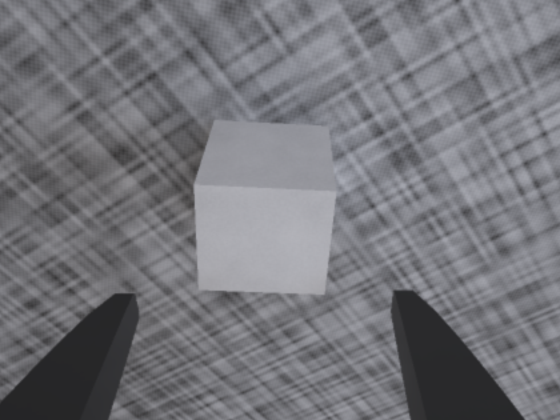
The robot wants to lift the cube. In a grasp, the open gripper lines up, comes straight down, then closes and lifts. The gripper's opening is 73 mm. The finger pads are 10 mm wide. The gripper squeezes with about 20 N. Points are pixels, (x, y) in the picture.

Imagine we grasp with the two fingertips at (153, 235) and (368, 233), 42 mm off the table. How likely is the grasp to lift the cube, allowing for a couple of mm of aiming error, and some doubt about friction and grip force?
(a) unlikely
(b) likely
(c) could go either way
c
